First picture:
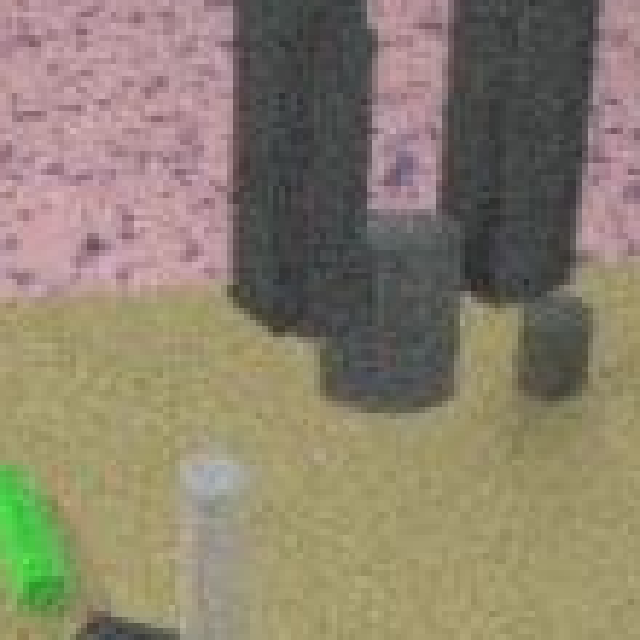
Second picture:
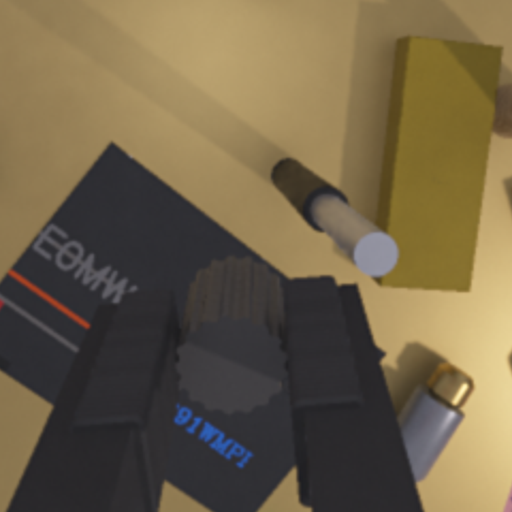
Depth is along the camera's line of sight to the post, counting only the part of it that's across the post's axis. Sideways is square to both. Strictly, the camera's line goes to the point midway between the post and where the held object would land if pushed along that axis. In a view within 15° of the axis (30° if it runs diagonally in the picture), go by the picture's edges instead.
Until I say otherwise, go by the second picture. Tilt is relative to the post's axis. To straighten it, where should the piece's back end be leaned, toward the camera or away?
It should be leaned toward the camera.
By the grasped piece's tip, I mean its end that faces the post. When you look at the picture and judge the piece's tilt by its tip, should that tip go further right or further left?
The tip should go further left.
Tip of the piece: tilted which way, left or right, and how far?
10.4° to the right
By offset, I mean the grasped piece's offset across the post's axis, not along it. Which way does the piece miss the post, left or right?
left
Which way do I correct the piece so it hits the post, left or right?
right
